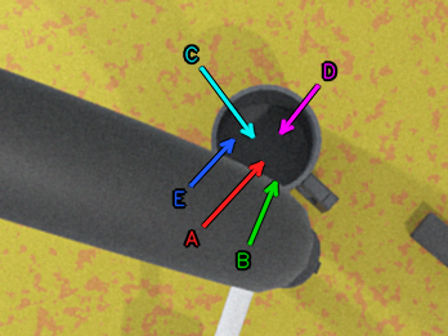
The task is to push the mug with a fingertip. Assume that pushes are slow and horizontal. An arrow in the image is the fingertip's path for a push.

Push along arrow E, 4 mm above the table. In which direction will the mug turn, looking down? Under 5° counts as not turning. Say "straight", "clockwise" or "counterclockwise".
clockwise
